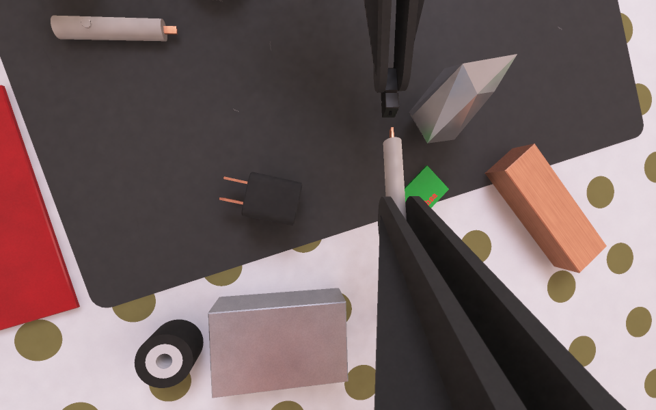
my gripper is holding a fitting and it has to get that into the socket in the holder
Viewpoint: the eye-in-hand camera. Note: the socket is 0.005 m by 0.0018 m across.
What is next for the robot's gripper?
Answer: It's lined up and straight, so push it straight in.
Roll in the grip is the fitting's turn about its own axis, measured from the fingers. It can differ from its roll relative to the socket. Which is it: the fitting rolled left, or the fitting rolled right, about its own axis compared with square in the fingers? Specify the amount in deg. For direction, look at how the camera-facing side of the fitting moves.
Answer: Unclear from this view: probably between 12° left and 42° right. A closer look or another angle would help.
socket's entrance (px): [390, 113]
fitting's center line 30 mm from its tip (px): [394, 184]
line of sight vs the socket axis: 61°
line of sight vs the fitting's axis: 64°
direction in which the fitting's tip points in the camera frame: [-0.01, -0.98, 0.19]
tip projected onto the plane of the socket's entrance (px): [390, 113]
